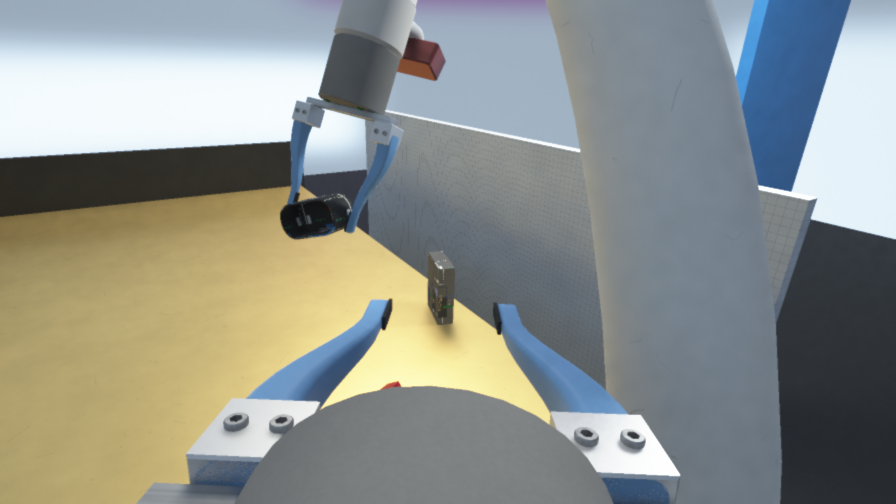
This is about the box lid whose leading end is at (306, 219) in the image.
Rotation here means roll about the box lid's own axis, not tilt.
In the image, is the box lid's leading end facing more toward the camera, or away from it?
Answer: toward
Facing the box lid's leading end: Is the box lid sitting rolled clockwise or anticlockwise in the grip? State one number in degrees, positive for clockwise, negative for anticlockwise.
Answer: -24
